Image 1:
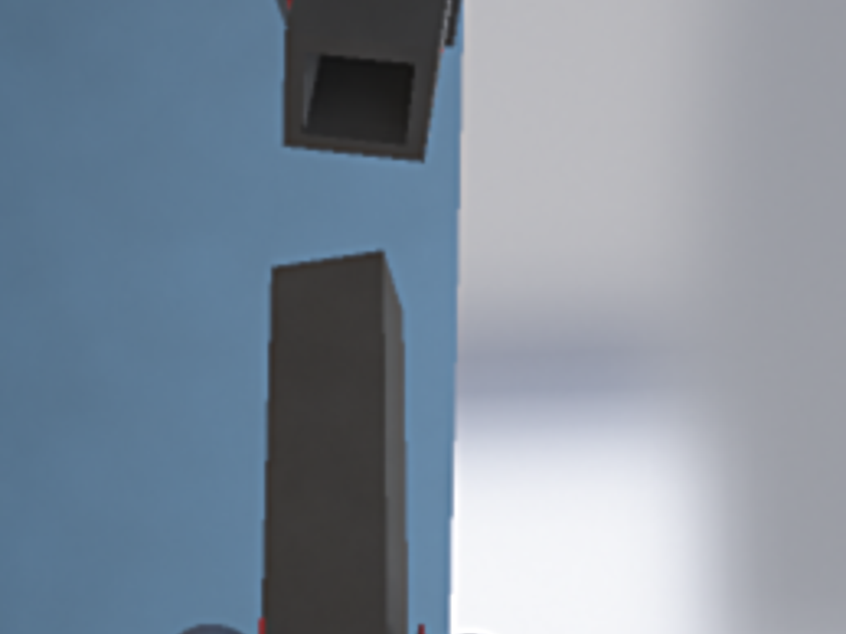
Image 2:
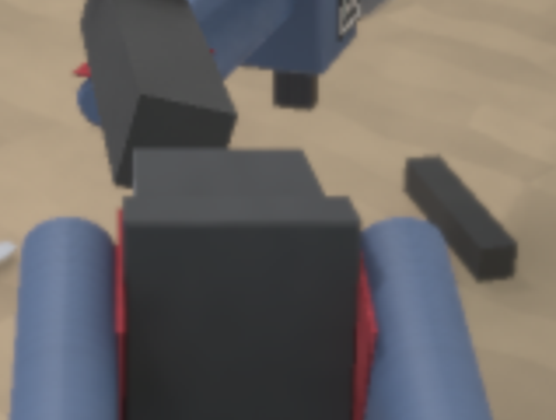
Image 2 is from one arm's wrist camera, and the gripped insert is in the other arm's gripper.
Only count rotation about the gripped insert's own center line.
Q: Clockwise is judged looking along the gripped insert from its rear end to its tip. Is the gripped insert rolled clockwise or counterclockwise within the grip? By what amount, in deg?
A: counterclockwise, 17 degrees

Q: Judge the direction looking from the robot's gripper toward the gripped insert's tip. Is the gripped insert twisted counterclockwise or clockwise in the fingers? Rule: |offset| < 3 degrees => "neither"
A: counterclockwise

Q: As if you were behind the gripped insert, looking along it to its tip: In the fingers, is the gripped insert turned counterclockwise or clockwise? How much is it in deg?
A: counterclockwise, 17 degrees
